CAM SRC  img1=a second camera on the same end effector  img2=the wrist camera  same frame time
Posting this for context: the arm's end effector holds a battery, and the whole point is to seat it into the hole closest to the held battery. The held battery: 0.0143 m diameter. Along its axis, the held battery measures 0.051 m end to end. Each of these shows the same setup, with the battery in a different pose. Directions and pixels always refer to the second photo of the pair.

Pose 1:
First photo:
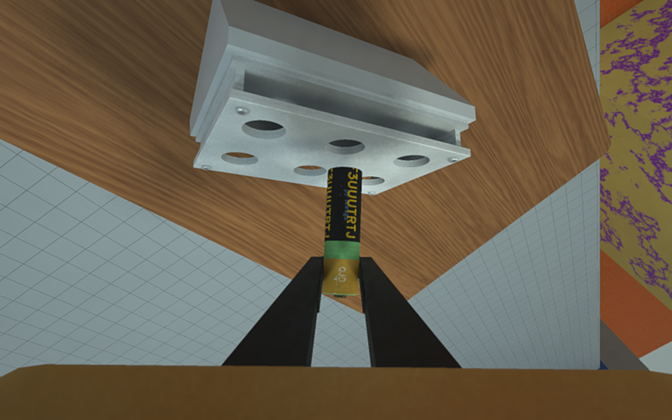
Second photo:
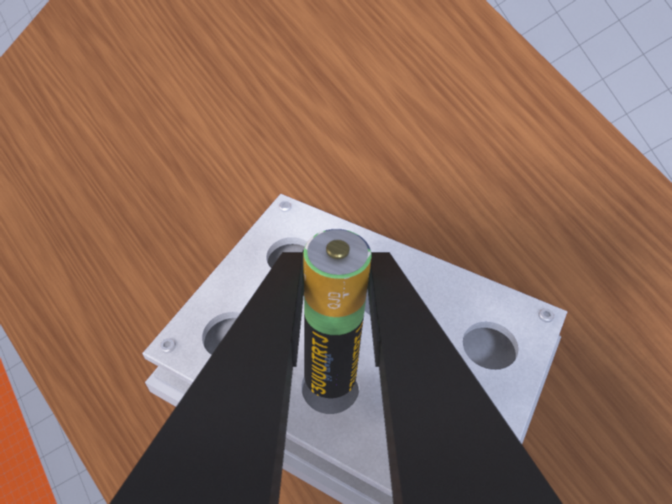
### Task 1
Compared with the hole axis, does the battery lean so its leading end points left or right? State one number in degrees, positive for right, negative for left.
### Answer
-2
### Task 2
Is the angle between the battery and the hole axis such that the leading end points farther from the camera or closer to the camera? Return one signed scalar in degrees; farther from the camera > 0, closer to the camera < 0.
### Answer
-3
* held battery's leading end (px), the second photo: (330, 375)
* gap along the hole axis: 11.4 mm

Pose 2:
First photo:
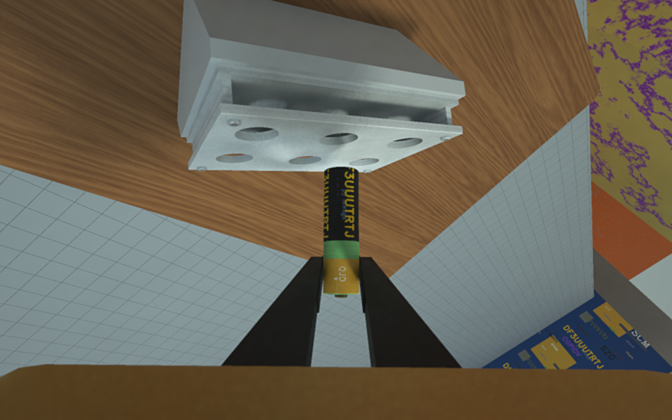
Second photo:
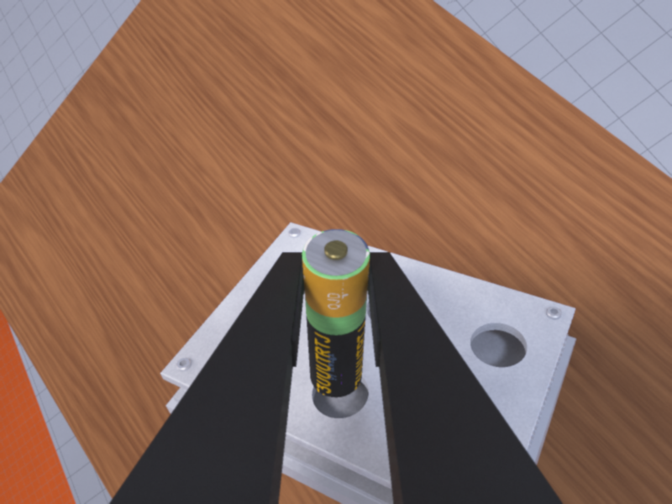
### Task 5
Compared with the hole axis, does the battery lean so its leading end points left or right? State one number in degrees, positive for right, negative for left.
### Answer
-5
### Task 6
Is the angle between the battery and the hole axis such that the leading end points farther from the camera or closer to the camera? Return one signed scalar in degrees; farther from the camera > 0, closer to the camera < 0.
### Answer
+5
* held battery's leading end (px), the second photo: (336, 374)
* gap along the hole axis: 14.5 mm
